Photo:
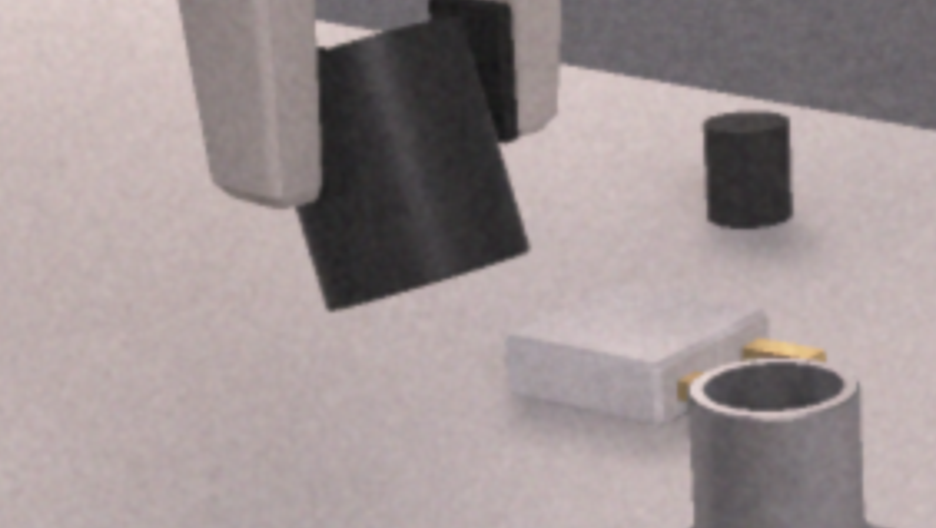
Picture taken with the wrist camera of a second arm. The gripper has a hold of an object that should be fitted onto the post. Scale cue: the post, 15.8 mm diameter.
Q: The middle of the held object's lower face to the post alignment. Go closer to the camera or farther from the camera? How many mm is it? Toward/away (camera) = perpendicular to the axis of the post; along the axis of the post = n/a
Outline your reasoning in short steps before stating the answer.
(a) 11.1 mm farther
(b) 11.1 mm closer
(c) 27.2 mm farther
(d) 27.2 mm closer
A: Bottom at (429, 282), post at (773, 386)
Gap along the axis ≈ 3.6 mm
Pushed straight on, it lands at (432, 316)
Its miss has a component of 92.7 px farther from the camera
Scale that way ≈ 3.41 px/mm
Offset = 92.7 / 3.41 = 27.2 mm
=> d

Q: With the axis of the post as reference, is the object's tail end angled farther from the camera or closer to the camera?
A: Farther

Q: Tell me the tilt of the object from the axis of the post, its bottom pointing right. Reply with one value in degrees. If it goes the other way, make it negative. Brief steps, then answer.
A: Bottom at (429, 282)
20 mm back along its center line: (371, 91)
If it were straight, that would be at (411, 88)
The difference has a component of 44.5 px left
At about 10.06 px/mm, that's 44.5 / 10.06 = 4.4 mm
Its tail end leans asin(4.4 / 20) = 13° that way, so its bottom points right
=> 13
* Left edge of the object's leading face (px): (328, 312)
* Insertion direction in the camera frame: [0.06, 0.94, 0.33]
